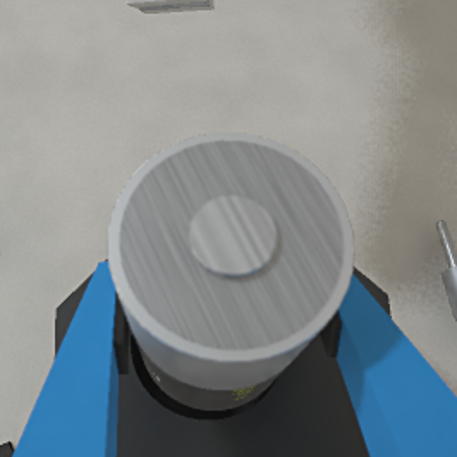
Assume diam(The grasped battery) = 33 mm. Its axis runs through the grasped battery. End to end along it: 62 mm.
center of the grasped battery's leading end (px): [213, 338]
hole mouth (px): [208, 343]
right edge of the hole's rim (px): [284, 342]
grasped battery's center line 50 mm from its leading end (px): [227, 265]
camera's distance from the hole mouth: 13.7 cm
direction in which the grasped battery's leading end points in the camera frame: [-0.01, 0.39, 0.92]
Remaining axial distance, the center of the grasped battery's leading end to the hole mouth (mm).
Unclear from nearly end-on: probably 0 to 6 mm. A side view would help.
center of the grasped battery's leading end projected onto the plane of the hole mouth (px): [213, 339]
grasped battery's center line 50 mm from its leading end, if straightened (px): [227, 265]
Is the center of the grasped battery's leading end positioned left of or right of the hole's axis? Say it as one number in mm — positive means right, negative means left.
1
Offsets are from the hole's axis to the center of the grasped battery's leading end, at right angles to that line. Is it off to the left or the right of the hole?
right
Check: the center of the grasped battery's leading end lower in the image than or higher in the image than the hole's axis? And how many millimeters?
higher, 1 mm
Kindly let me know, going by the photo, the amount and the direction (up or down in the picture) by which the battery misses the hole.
Up, 1 mm
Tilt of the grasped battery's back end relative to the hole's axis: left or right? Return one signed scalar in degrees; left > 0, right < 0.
0
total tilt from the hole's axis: 0 degrees
